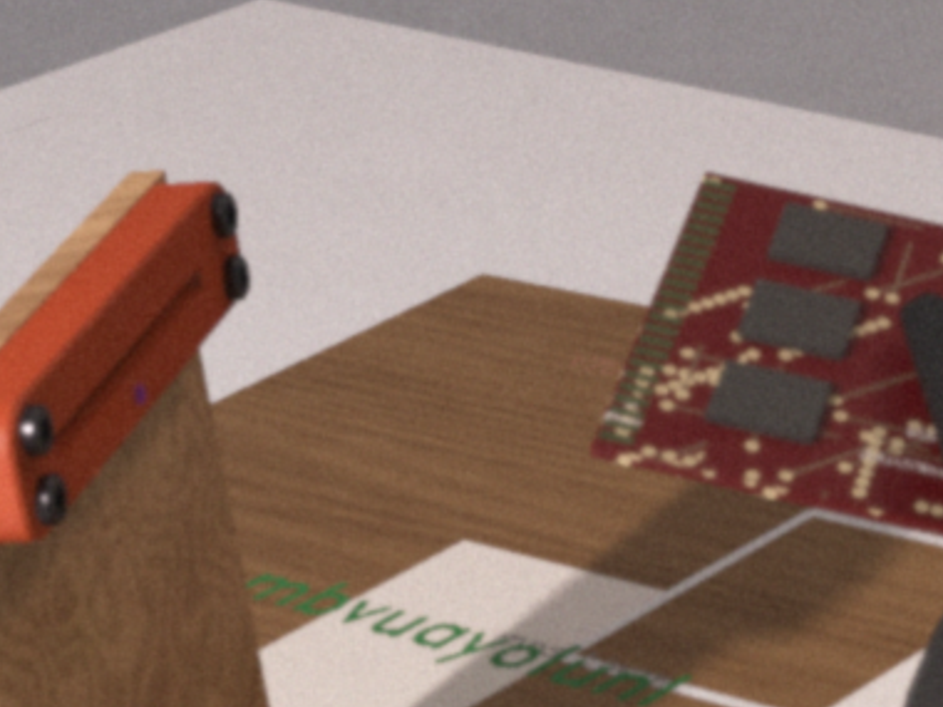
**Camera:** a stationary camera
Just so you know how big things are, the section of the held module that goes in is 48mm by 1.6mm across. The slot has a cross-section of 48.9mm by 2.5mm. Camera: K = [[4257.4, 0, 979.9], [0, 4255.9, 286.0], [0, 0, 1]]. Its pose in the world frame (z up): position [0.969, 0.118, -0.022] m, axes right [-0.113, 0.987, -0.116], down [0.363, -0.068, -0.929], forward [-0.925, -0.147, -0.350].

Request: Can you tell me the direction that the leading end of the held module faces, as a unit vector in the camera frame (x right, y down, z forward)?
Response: [-0.97, -0.22, 0.07]
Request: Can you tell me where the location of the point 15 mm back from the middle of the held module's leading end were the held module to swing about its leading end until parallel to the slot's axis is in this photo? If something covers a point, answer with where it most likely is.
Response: x=788, y=299
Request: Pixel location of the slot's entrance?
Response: x=131, y=359
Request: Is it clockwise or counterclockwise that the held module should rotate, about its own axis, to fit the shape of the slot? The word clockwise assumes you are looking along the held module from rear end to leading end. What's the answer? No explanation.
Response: Clockwise
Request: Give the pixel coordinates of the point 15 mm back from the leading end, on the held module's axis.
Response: x=787, y=339
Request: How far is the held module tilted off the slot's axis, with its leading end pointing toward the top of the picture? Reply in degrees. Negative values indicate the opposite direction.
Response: 16.0
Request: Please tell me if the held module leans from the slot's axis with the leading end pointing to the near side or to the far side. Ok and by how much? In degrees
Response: 5.9° to the near side
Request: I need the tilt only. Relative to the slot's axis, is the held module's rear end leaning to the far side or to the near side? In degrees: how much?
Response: 5.9° to the far side
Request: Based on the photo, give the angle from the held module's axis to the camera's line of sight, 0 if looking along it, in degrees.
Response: 81.8
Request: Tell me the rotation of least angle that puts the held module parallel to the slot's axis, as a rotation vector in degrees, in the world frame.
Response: [17, 0, 0]
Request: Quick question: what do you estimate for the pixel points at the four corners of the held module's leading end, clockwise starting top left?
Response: x=703, y=173, x=702, y=184, x=590, y=453, x=592, y=441
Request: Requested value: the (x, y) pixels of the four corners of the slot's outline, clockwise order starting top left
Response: x=199, y=267, x=203, y=287, x=56, y=461, x=51, y=438
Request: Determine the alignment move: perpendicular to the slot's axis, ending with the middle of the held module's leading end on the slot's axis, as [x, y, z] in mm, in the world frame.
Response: [0.7, 0.0, -2.2]
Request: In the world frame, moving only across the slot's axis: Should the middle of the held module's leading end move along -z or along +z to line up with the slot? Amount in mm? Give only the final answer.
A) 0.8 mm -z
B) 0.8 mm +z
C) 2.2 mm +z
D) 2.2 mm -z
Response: D
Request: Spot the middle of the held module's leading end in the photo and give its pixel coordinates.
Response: x=649, y=307
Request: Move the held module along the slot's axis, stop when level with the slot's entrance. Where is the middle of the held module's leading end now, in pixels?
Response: x=129, y=338
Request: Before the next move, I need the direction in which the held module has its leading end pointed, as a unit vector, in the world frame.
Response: [-0.03, -0.96, 0.29]
